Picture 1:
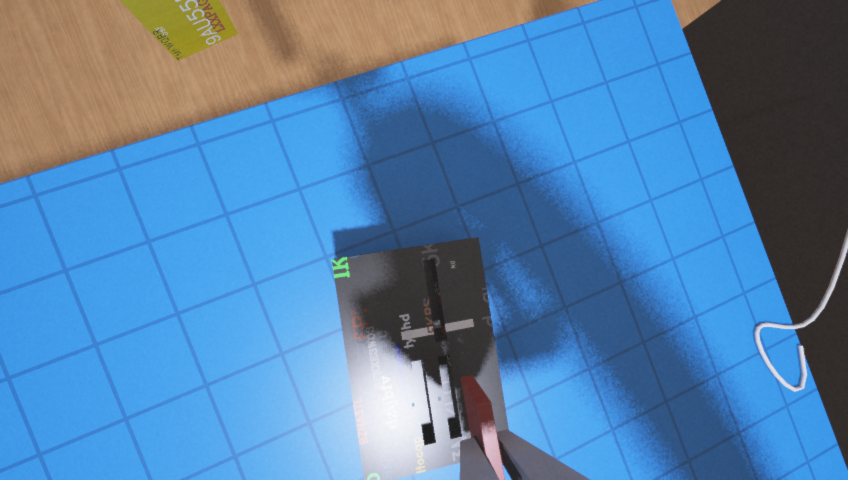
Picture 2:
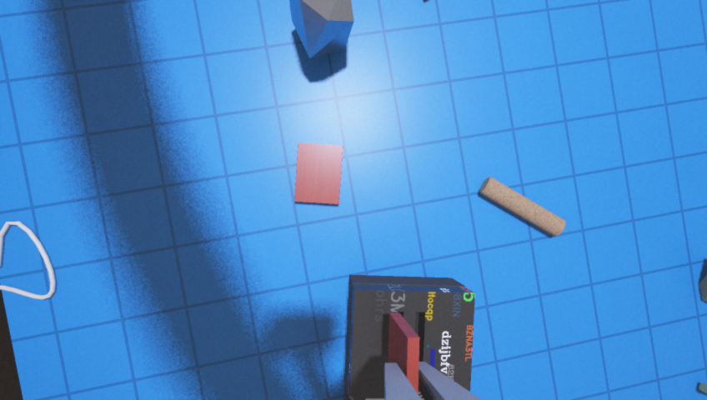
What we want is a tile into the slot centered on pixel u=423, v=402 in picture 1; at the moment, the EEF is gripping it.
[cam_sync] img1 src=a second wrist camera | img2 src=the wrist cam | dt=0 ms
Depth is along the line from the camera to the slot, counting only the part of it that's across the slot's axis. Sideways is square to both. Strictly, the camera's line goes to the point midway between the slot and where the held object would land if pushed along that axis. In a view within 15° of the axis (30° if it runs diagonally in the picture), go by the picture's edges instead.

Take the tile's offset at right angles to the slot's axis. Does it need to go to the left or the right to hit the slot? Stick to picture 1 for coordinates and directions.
left
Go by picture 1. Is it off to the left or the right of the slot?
right
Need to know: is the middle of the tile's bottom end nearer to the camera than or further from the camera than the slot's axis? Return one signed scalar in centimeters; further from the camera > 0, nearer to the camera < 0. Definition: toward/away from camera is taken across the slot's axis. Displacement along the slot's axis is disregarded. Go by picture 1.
1.43
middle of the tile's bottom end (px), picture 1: (474, 420)
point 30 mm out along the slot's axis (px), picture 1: (432, 425)
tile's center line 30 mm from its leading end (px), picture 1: (489, 449)
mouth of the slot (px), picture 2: (418, 346)
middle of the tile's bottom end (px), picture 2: (393, 350)
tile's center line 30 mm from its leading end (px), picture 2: (408, 376)
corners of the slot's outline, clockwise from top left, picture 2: (415, 311), (425, 312), (422, 379), (412, 379)
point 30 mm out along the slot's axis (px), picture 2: (433, 368)
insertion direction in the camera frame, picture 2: [-0.08, -0.01, 1.00]
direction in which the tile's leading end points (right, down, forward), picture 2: [-0.14, 0.00, 0.99]
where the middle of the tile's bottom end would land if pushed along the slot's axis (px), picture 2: (387, 336)
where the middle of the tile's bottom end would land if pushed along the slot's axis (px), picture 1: (464, 405)
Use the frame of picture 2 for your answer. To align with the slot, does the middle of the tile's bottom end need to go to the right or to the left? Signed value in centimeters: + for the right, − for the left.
1.67
